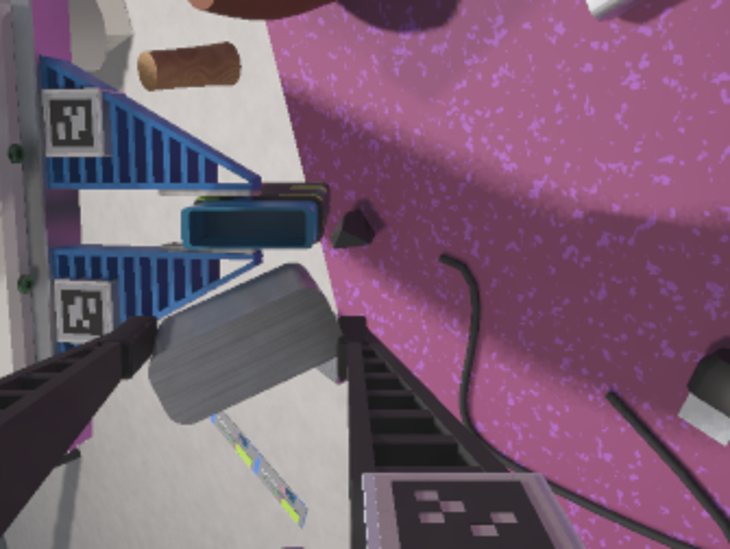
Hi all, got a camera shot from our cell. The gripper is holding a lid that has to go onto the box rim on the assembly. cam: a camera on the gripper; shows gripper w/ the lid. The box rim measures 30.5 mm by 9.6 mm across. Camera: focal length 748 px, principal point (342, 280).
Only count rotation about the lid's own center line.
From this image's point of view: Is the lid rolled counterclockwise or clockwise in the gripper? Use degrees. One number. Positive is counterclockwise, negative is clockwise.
23
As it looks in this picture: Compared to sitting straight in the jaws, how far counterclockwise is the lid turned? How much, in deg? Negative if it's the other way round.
23
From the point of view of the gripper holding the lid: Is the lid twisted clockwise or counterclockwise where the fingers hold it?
Counterclockwise
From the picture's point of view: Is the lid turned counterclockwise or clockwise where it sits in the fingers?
Counterclockwise
